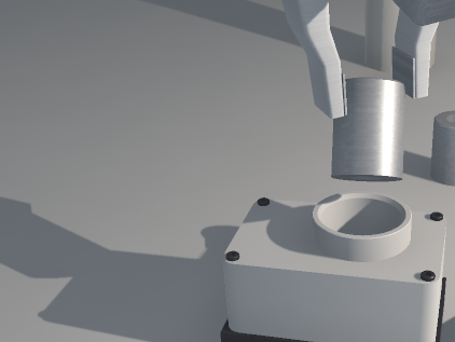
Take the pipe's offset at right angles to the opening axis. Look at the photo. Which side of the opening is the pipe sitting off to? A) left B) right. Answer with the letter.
B
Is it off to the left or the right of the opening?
right
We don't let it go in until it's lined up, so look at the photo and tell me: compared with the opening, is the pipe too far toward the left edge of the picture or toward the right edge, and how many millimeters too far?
Toward the right edge, 2.3 mm
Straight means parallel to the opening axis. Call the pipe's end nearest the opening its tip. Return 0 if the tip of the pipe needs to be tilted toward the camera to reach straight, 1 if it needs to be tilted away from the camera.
1
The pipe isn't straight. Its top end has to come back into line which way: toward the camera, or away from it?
toward
